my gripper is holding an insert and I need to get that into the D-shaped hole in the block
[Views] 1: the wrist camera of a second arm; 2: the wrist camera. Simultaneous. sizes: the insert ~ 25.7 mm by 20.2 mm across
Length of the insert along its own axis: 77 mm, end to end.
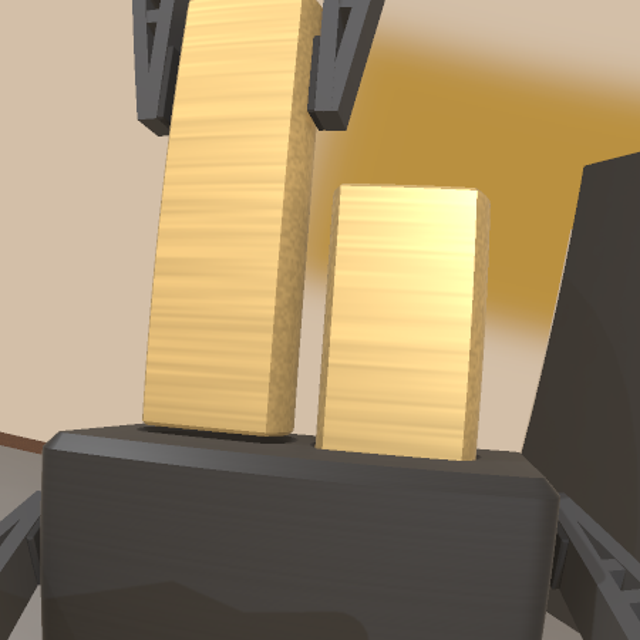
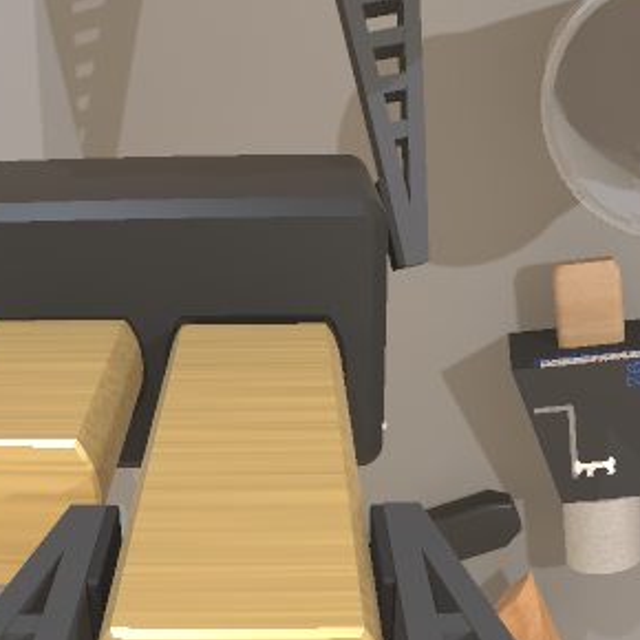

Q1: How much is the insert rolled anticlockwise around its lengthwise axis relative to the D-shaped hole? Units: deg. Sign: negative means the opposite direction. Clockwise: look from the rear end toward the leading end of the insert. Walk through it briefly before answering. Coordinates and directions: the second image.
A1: Across its leading end, its midline runs from (174, 369) to (336, 368)
Matched to the D-shaped hole, that would run from (174, 369) to (336, 368)
So it's rolled about 0°
=> 0
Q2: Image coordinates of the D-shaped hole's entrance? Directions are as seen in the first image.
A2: (217, 434)
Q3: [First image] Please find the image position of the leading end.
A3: (217, 428)
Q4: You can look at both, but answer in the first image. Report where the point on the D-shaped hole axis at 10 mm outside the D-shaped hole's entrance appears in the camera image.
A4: (221, 375)
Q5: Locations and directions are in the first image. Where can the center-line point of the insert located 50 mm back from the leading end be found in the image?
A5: (241, 141)
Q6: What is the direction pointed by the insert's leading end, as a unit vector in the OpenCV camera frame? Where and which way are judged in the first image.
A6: [-0.07, 1.00, 0.00]
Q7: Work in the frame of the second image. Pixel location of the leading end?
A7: (255, 369)
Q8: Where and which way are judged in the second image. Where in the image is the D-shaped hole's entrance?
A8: (255, 366)
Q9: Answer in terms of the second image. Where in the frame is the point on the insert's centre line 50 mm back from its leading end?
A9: (246, 542)
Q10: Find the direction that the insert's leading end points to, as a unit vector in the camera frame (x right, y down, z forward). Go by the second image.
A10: [-0.01, -0.34, 0.94]
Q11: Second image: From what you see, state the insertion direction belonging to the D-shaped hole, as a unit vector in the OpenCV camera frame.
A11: [-0.01, -0.34, 0.94]
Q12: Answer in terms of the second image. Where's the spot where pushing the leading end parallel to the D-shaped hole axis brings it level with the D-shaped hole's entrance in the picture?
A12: (255, 366)
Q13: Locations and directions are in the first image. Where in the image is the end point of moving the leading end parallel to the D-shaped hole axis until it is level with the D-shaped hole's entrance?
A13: (217, 434)
